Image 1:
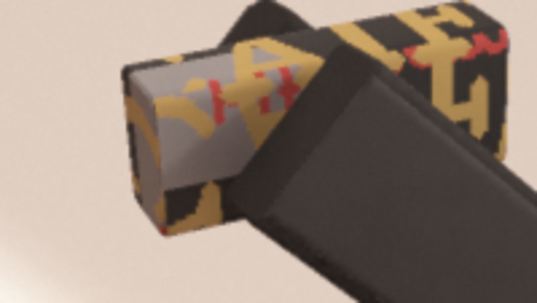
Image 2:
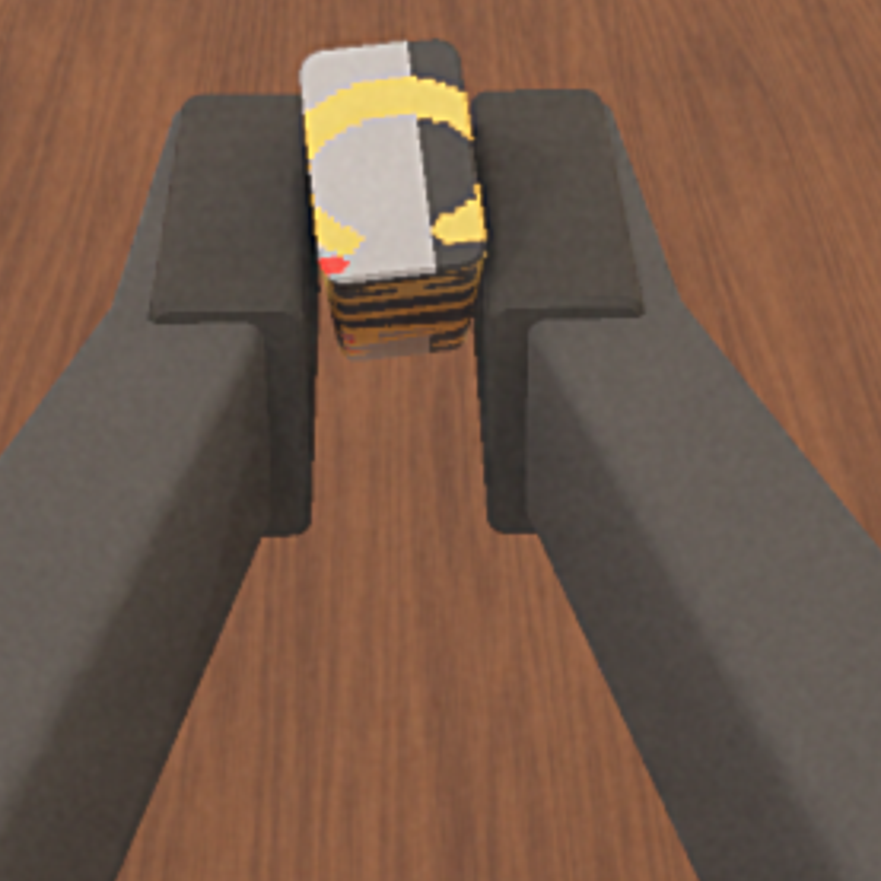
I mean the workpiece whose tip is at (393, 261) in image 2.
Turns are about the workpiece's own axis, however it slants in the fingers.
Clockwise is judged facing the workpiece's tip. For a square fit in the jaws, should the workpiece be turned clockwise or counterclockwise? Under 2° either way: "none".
counterclockwise

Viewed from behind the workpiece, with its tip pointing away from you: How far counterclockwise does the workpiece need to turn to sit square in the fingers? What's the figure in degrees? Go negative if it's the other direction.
-6
